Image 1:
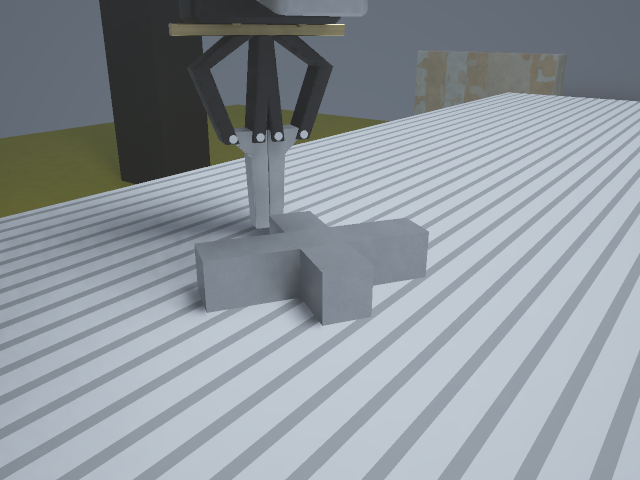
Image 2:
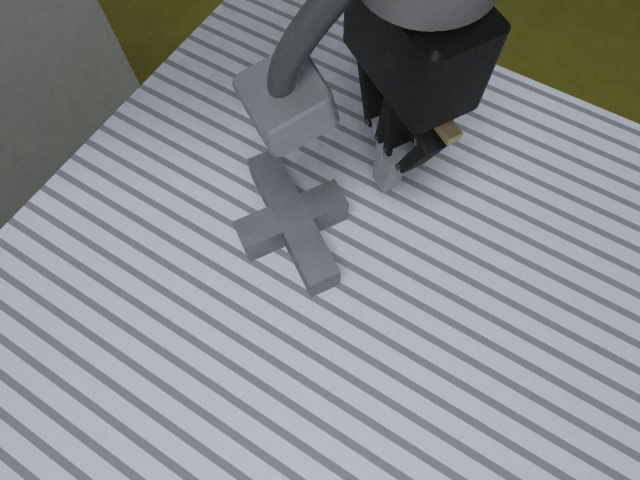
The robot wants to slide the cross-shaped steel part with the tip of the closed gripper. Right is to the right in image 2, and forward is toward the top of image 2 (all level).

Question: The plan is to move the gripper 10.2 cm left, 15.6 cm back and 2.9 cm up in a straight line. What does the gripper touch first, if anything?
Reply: The cross-shaped steel part
